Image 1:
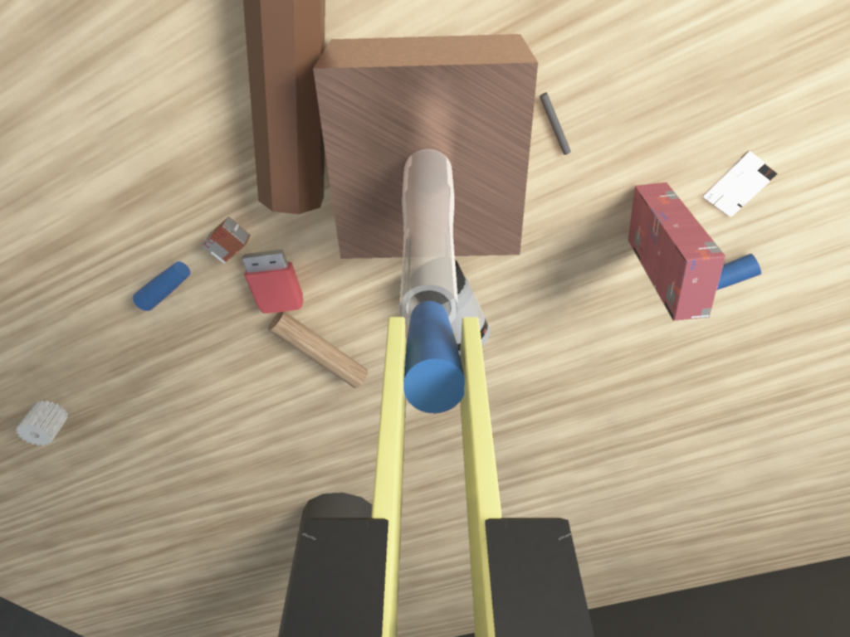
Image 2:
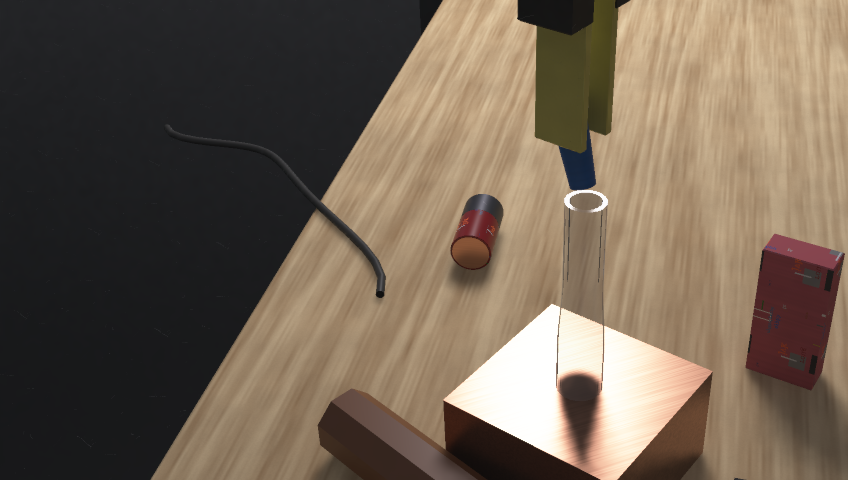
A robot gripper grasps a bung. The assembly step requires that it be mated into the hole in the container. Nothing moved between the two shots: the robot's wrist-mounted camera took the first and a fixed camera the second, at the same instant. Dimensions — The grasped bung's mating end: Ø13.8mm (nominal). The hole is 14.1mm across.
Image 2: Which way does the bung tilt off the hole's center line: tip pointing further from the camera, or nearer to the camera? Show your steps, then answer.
Tip at (582, 185)
10 mm back along its center line: (578, 163)
If it were straight, that would be at (583, 164)
The difference has a component of 2.0 px further from the camera
At about 1.2 px/mm, that's 2.0 / 1.2 = 1.7 mm
Its back end leans asin(1.7 / 10) = 10° that way, so its tip points nearer to the camera
Answer: nearer

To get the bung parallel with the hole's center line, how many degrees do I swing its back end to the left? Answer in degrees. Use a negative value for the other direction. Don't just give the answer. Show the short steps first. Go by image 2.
Tip at (582, 185)
10 mm back along its center line: (578, 163)
If it were straight, that would be at (583, 164)
The difference has a component of 5.2 px to the left
At about 2.42 px/mm, that's 5.2 / 2.42 = 2.1 mm
Its back end leans asin(2.1 / 10) = 12° that way, so its tip points to the right
Answer: -12

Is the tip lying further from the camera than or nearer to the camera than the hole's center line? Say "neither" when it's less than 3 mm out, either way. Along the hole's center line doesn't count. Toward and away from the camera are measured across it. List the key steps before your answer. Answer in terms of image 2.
Image 2: tip at (582, 185), hole at (586, 201)
Image 1: tip at (429, 318), hole at (428, 308)
Let g be the gap along the axis, d the offset away from image 2's camera, and s the offset to the right in image 2
s ≈ -1.5 mm
In image 2 it looks 6.6 mm out along the axis: 0.85 g + 0.53 d = 6.6
In image 1 it looks 0.0 mm across the axis (right is positive): 0.85 d + 0.53 s = 0.0
Solving: g = 7.2 mm, d = 0.9 mm
Answer: neither

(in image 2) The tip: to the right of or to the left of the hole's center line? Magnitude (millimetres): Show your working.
Tip at (582, 185), hole at (586, 201)
Gap along the axis ≈ 7.2 mm
Pushed straight in, it lands at (582, 199)
Its miss has a component of 3.7 px to the left
Scale that way ≈ 2.38 px/mm
Offset = 3.7 / 2.38 = 1.6 mm
Answer: left, 1.6 mm
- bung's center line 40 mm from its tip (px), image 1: (434, 385)
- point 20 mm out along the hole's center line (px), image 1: (429, 351)
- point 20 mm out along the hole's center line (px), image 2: (587, 160)
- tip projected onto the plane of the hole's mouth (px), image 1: (428, 304)

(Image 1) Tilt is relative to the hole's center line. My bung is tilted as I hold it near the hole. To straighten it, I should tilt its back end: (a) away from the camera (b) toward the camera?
a

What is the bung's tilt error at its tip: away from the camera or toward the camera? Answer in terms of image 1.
The tip is off by 16° away from the camera.
